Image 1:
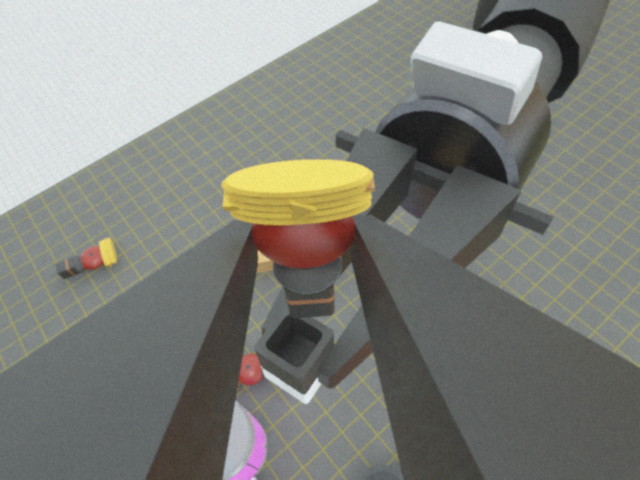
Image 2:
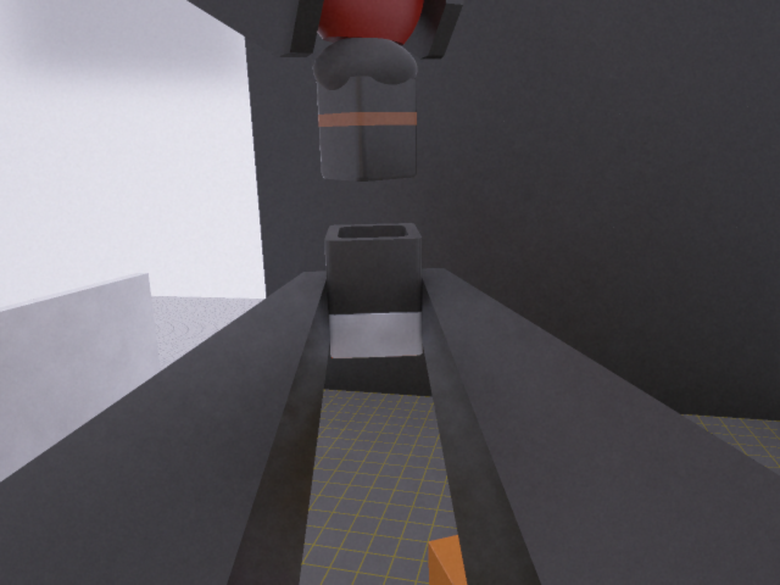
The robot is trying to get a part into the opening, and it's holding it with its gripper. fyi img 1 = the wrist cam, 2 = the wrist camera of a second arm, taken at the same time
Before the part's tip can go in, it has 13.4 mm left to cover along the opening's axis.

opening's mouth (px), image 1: [294, 339]
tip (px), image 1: [311, 297]
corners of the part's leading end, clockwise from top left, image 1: [290, 281], [331, 278], [334, 315], [290, 318]
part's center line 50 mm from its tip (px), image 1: [300, 202]
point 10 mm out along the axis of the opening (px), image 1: [291, 327]
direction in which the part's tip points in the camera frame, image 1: [0.04, 0.59, 0.80]
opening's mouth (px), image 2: [372, 231]
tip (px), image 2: [369, 177]
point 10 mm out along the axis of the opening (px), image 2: [371, 188]
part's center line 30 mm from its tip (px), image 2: [364, 20]
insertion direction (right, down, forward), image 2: [0.02, 0.96, 0.28]
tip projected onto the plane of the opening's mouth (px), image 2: [370, 240]
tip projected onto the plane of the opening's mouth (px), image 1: [313, 315]

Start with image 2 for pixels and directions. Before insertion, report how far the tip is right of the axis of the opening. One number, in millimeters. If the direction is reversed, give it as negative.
-0.4

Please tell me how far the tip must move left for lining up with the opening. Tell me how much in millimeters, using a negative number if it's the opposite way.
-0.4

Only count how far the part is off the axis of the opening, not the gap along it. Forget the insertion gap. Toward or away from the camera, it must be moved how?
Away from the camera

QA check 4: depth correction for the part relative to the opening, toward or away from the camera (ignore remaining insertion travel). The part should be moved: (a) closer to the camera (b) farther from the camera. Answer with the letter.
b

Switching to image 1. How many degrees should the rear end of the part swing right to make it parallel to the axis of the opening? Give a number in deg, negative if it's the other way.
0

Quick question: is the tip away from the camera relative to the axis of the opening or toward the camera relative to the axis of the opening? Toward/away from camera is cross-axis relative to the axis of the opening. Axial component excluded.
away

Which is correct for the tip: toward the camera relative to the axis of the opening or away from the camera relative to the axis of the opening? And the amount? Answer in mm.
away, 8.1 mm
